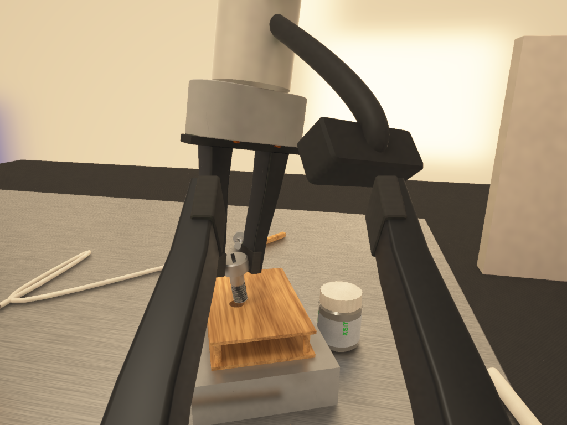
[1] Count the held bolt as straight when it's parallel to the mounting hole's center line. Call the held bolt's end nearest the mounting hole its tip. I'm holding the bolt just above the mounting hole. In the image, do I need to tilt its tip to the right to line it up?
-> No
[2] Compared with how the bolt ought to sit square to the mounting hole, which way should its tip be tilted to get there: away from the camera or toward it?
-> Toward it
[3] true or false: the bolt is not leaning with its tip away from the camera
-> false
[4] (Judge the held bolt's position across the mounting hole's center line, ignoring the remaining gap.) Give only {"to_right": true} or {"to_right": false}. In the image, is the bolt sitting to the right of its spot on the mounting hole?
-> {"to_right": true}
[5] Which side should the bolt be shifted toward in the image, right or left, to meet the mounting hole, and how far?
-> Left, 3 mm
